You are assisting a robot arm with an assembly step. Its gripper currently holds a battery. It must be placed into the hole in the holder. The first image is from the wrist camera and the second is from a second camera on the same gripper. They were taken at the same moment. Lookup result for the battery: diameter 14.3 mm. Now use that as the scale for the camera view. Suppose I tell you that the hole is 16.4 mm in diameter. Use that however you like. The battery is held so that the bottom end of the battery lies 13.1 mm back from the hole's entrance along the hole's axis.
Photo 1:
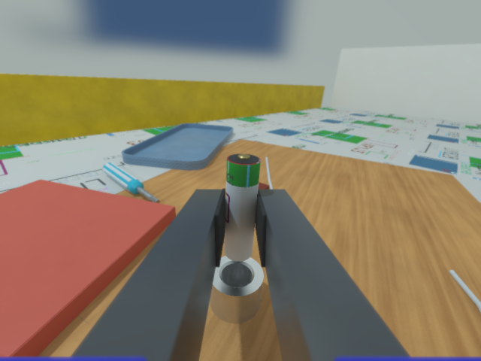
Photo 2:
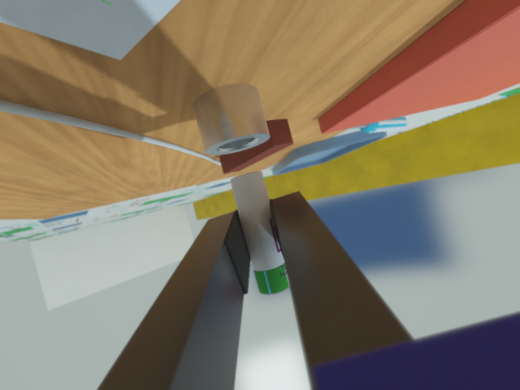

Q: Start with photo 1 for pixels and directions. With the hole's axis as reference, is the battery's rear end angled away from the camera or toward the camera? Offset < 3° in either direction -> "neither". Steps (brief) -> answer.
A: If it were straight, the battery would be seen about 49° from end-on
It's seen about 49° from end-on
Its rear end leans 49 - 49 = 0°
=> neither

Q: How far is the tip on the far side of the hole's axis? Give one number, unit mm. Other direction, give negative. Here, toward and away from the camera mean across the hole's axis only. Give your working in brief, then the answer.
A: Photo 1: tip at (238, 251), hole at (236, 272)
Photo 2: tip at (245, 175), hole at (237, 145)
Let g be the gap along the axis, d the offset away from photo 1's camera, and s the offset to the right in photo 1
s ≈ 0.1 mm
In photo 1 it looks 10.0 mm out along the axis: 0.69 g + 0.72 d = 10.0
In photo 2 it looks 13.1 mm out along the axis: 0.98 g + 0.21 d + 0.01 s = 13.1
Solving: g = 13.1 mm, d = 1.4 mm
=> 1.4
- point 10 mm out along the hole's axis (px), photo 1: (237, 258)
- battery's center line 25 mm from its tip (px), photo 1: (240, 209)
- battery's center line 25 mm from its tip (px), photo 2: (260, 231)
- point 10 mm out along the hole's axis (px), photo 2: (243, 168)
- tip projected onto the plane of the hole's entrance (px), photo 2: (238, 145)
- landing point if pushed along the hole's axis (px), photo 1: (237, 271)

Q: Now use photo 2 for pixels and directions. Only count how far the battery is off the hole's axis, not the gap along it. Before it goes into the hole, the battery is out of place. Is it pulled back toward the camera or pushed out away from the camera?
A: Pushed out

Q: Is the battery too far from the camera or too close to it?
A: Too far from the camera, by 1.2 mm.
